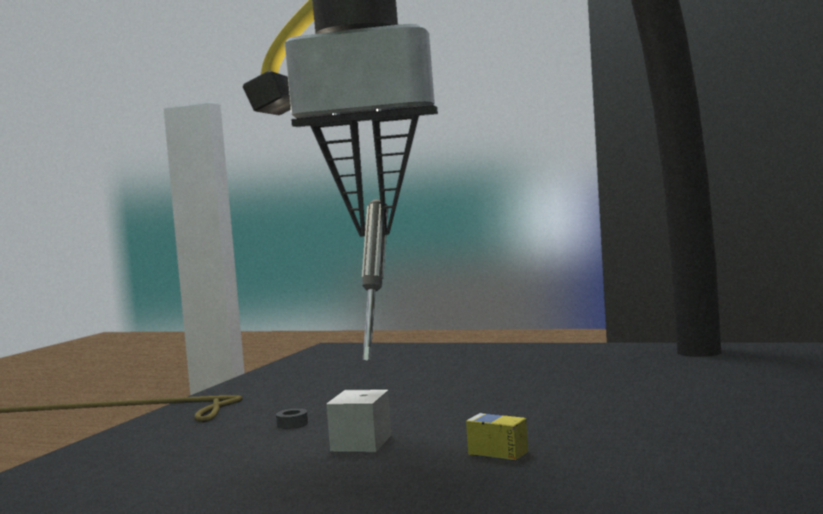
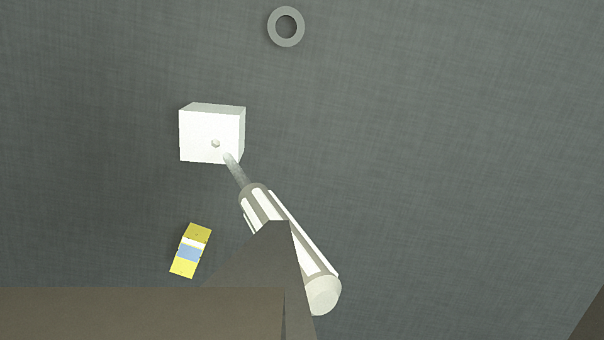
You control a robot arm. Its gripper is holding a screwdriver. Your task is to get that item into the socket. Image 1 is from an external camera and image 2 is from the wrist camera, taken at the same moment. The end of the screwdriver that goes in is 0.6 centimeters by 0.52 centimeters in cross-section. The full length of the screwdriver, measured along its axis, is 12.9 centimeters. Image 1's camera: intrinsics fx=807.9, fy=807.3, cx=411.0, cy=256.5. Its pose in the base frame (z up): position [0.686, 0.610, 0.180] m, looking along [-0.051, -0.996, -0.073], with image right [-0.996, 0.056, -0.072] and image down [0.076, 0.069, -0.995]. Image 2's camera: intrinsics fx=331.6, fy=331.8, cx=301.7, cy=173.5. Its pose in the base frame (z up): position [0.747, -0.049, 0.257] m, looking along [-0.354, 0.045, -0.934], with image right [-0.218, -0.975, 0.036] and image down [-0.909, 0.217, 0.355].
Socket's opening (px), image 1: (363, 395)
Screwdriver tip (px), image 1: (366, 360)
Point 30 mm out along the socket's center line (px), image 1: (360, 355)
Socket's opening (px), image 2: (215, 143)
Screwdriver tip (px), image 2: (226, 156)
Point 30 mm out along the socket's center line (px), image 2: (204, 157)
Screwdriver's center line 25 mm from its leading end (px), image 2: (236, 171)
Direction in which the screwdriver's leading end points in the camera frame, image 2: [-0.41, -0.38, 0.83]
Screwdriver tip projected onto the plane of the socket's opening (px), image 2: (232, 145)
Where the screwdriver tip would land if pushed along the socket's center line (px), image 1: (369, 391)
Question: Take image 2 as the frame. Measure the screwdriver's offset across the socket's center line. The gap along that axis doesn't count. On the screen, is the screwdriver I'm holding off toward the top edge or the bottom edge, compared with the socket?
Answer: bottom
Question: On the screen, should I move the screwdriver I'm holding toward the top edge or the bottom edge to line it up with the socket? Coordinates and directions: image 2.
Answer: top
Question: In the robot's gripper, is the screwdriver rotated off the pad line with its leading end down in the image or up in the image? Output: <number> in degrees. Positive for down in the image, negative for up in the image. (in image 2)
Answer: -4
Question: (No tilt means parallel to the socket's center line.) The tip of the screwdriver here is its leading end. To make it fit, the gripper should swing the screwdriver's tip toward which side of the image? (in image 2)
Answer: Right
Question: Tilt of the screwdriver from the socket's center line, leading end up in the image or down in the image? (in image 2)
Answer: Up
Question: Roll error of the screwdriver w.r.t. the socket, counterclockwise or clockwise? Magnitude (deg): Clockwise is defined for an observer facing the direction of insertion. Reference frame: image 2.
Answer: Hard to tell from this view: probably between 16° clockwise and 11° counterclockwise. I'd look again from closer, or from another side.
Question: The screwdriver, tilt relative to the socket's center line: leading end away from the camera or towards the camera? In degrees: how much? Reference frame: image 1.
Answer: Towards, 21°
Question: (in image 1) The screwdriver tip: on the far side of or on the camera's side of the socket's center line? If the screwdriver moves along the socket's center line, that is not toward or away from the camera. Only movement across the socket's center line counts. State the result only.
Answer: Far side
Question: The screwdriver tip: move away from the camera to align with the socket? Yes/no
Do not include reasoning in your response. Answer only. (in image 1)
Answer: No
